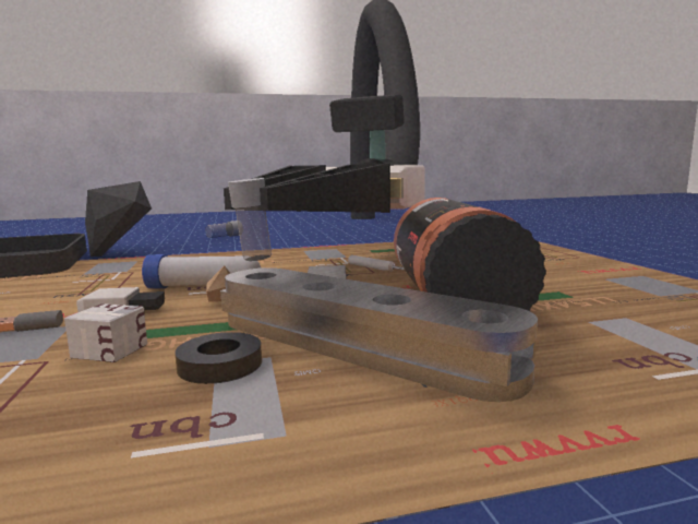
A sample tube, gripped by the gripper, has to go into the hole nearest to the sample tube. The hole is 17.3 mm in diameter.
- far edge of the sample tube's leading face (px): (257, 255)
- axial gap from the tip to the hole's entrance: 8.9 mm
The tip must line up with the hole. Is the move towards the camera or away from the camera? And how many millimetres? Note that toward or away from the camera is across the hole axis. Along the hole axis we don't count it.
Can't tell exactly from this view: somewhere between 8.0 mm towards and 4.0 mm away. I'd look again from closer, or from another side.
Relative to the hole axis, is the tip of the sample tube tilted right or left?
right
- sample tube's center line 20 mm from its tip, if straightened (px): (255, 222)
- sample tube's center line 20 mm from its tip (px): (252, 223)
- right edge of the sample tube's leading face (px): (270, 256)
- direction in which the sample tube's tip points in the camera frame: [0.10, 0.97, 0.24]
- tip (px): (257, 257)
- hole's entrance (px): (260, 275)
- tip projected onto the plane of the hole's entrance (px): (258, 273)
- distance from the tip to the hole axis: 6.9 mm
